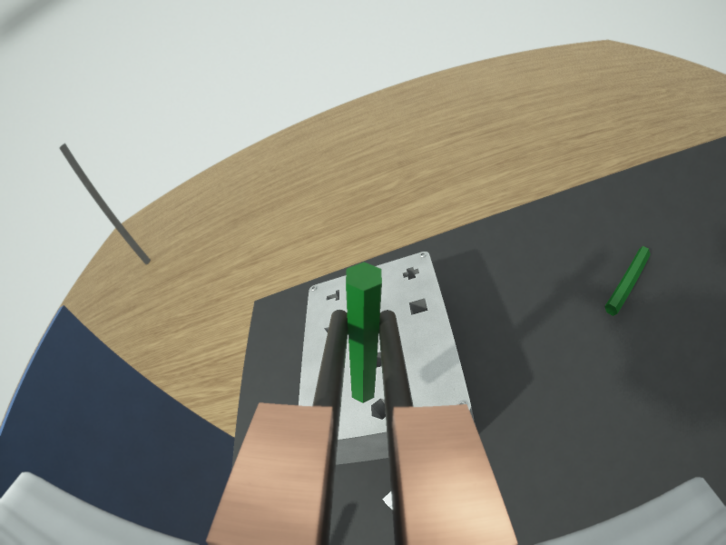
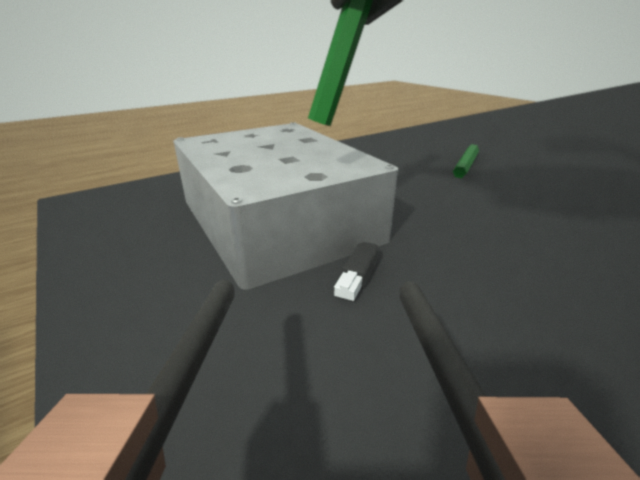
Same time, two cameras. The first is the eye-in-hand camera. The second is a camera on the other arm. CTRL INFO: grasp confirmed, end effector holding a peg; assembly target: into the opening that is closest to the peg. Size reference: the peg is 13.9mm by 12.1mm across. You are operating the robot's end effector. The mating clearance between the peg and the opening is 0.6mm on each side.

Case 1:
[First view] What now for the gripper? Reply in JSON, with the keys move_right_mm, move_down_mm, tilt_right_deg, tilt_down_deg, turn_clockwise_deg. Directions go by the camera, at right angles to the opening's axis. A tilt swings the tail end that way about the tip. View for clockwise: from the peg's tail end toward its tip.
{"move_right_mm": -0.3, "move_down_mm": -4.1, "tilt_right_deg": -21, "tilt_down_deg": -1, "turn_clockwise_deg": -3}
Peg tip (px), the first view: [363, 391]
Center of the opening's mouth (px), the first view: [381, 408]
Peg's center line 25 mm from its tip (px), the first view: [363, 369]
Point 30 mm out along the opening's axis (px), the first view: [364, 388]
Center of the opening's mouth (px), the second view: [315, 176]
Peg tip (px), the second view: [319, 122]
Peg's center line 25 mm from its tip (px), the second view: [333, 76]
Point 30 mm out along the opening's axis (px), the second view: [315, 127]
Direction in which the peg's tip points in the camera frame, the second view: [-0.32, 0.88, 0.36]
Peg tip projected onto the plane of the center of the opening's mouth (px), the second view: [319, 178]
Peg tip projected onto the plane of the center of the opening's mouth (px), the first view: [381, 414]
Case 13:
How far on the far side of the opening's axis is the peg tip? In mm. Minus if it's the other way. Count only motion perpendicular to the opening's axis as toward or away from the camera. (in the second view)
-3
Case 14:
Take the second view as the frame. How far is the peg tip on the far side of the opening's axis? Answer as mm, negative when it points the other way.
-3
